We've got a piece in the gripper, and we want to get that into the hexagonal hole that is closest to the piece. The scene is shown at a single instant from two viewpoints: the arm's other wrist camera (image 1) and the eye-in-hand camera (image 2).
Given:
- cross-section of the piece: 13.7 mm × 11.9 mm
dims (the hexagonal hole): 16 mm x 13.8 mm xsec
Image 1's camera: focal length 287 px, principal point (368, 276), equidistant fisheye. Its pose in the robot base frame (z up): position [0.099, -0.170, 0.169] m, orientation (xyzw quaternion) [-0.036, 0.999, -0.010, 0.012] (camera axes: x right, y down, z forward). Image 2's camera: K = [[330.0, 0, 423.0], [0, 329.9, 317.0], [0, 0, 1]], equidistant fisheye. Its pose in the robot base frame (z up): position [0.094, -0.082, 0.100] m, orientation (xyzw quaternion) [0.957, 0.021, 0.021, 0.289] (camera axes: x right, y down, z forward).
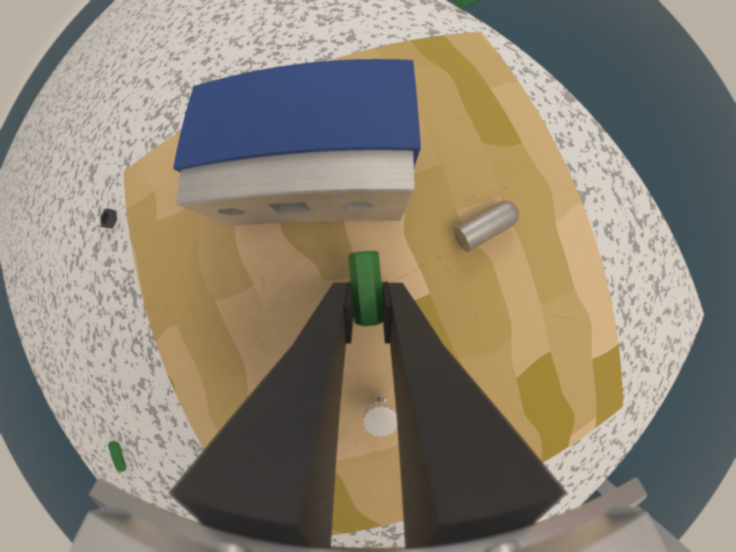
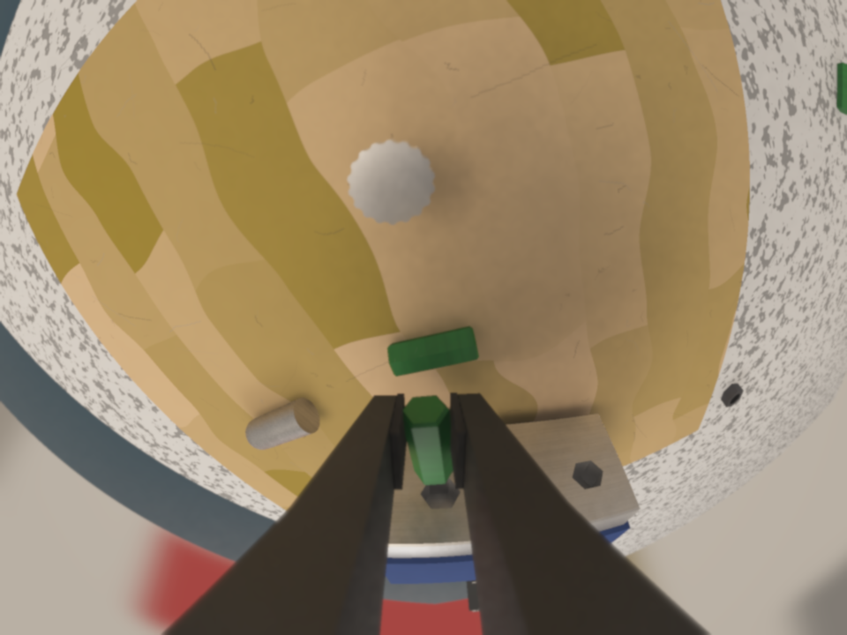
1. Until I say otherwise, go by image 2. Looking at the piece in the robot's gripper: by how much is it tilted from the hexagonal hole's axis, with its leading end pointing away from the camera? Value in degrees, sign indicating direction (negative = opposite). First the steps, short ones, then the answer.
Leading end at (434, 471)
30 mm back along its center line: (425, 414)
If it were straight, that would be at (435, 417)
The difference has a component of 3.2 px away from the camera
At about 2.79 px/mm, that's 3.2 / 2.79 = 1.1 mm
Its back end leans asin(1.1 / 30) = 2° that way, so its leading end points towards the camera
=> -2
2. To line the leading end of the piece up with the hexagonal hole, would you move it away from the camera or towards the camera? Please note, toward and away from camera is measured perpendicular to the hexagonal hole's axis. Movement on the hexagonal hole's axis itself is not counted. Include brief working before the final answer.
Image 2: leading end at (434, 471), hexagonal hole at (440, 493)
Image 1: leading end at (363, 251), hexagonal hole at (358, 206)
Let g be the gap along the axis, d the offset away from image 2's camera, and s the offset to the right in image 2
s ≈ -2.4 mm
In image 2 it looks 7.7 mm out along the axis: 0.44 g + 0.9 d + 0.02 s = 7.7
In image 1 it looks 20.1 mm out along the axis: 0.97 g + 0.26 d - 0.01 s = 20.1
Solving: g = 21.2 mm, d = -1.7 mm
=> away
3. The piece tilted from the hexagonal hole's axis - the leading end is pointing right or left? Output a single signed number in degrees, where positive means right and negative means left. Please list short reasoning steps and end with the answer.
Leading end at (434, 471)
30 mm back along its center line: (425, 414)
If it were straight, that would be at (435, 417)
The difference has a component of 10.4 px left
At about 3.64 px/mm, that's 10.4 / 3.64 = 2.9 mm
Its back end leans asin(2.9 / 30) = 6° that way, so its leading end points right
=> +6
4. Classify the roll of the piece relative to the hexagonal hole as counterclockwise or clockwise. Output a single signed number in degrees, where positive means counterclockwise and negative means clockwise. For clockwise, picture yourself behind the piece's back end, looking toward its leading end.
-1
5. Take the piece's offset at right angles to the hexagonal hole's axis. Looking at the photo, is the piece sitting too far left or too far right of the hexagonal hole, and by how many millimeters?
Too far left, 2.4 mm
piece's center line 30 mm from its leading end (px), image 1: (369, 319)
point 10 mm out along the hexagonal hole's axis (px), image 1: (357, 227)
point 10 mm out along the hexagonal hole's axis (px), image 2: (441, 481)
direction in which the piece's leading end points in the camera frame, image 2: [0.11, 0.85, 0.51]
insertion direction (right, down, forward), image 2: [0.02, 0.83, 0.55]
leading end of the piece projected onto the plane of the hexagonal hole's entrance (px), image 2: (434, 496)
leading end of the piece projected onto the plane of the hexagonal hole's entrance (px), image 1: (363, 205)
